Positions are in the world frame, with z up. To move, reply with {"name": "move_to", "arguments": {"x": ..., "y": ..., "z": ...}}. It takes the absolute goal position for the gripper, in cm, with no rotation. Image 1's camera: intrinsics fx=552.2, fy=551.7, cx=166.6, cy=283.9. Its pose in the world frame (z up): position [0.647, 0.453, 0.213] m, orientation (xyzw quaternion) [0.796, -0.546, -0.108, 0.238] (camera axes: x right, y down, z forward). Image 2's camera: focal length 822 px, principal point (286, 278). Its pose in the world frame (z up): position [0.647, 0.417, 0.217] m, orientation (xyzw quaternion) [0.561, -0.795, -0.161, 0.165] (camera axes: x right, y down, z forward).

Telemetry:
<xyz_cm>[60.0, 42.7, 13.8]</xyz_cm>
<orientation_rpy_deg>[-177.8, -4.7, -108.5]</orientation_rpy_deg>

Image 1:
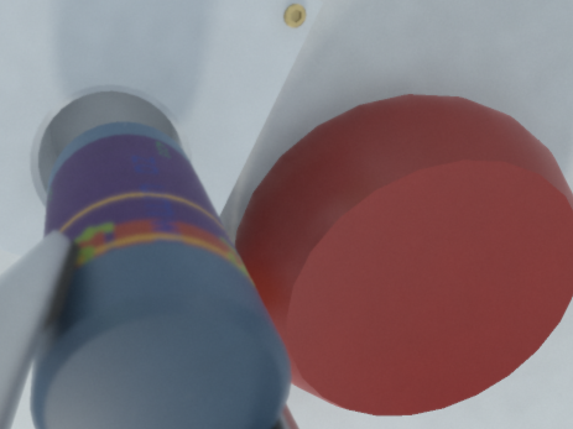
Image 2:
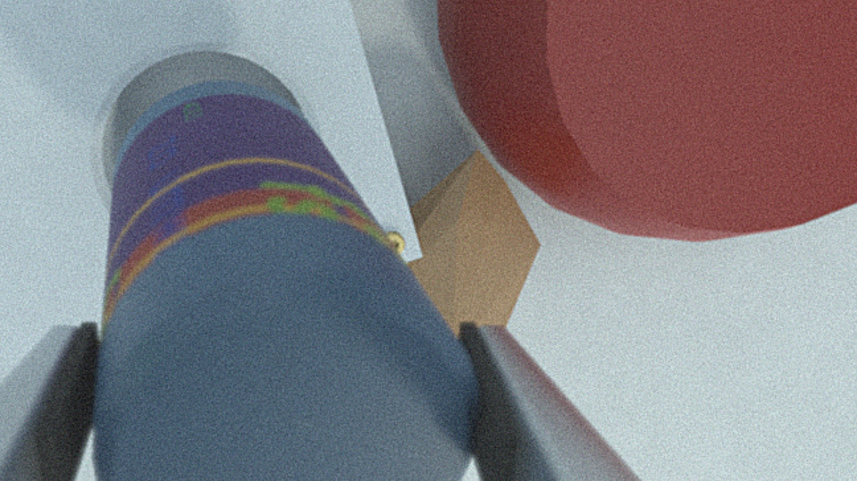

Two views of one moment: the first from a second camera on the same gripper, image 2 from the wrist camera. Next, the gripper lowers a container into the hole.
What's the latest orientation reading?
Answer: [-177.8, -4.7, -108.5]

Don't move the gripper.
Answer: {"name": "move_to", "arguments": {"x": 60.0, "y": 42.7, "z": 13.8}}
